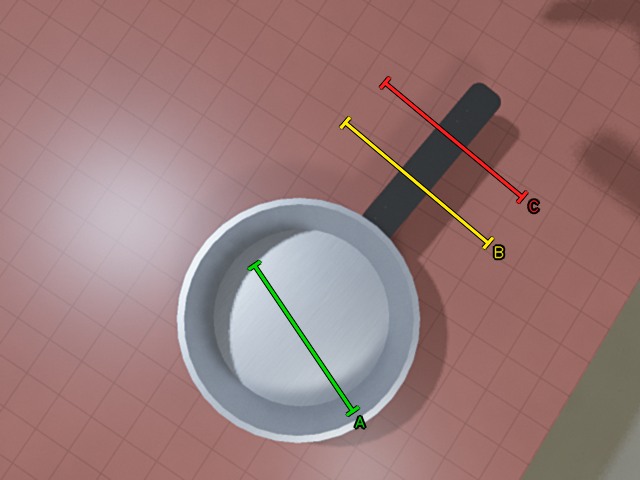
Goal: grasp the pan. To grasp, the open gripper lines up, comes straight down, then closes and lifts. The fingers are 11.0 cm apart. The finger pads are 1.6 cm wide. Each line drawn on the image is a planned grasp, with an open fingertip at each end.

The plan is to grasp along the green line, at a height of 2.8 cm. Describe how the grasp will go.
A finger hits the pan on the way in.
